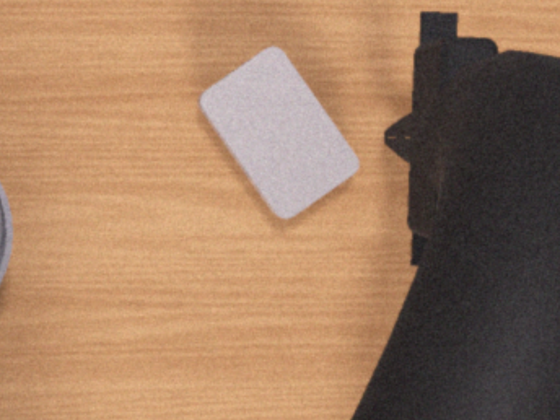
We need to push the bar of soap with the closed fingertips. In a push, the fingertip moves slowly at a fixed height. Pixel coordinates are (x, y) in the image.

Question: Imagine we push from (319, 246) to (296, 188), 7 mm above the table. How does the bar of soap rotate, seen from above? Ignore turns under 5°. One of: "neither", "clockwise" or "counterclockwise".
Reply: neither

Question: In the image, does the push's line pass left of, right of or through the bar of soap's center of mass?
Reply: Through it

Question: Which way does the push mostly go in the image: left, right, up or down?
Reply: up
